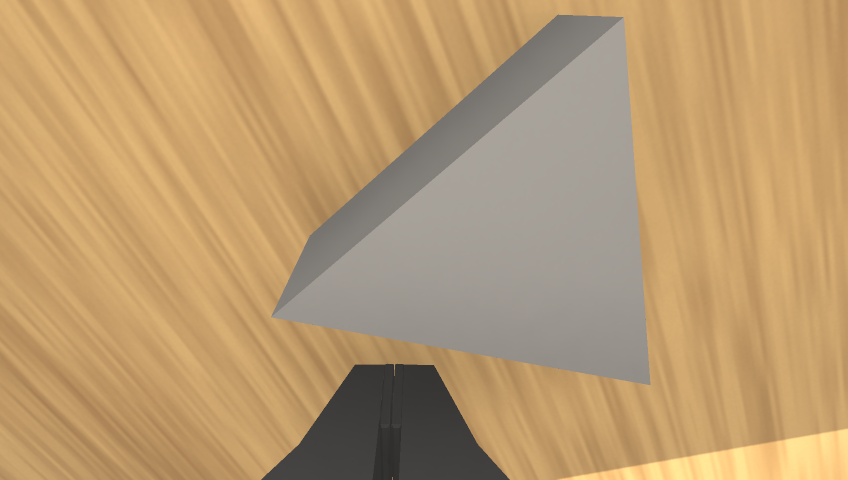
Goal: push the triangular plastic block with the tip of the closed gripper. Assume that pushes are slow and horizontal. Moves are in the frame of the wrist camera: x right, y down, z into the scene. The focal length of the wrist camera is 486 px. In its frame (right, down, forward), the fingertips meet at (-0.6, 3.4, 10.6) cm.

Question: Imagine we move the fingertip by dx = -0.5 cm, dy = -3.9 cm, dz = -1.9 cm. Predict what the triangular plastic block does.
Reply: It slides, and turns clockwise by about 35° (seen from above).

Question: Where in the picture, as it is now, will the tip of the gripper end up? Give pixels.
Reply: (358, 208)

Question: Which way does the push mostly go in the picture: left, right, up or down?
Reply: up

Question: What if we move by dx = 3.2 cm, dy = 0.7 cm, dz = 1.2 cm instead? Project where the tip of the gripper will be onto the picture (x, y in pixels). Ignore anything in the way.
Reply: (529, 407)

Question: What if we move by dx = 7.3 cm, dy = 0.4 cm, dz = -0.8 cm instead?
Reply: (758, 429)

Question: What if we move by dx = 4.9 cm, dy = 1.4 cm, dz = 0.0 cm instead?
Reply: (619, 458)
